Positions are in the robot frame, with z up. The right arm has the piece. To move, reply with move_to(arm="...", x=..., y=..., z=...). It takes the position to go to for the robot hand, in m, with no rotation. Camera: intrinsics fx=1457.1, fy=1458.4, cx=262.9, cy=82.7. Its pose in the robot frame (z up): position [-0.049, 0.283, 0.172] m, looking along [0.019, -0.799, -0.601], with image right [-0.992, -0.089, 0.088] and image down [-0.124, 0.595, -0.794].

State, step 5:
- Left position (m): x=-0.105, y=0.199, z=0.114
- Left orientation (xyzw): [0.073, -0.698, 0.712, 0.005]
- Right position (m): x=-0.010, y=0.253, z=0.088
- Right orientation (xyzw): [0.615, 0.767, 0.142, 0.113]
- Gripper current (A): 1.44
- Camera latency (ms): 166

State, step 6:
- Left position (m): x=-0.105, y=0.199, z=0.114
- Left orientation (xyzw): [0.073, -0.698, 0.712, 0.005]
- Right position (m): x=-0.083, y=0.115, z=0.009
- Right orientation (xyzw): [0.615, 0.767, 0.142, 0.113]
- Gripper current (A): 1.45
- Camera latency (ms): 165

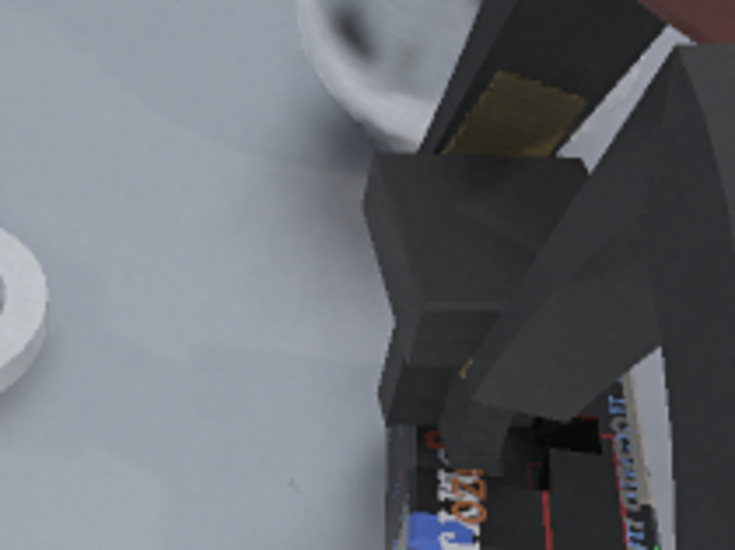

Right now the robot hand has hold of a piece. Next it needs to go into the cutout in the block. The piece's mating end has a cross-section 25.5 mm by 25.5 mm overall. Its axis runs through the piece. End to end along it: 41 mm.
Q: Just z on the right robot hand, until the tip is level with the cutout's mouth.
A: move_to(arm="right", x=-0.083, y=0.115, z=0.007)
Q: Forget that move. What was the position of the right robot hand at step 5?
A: x=-0.010, y=0.253, z=0.088
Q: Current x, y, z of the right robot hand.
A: x=-0.083, y=0.115, z=0.009
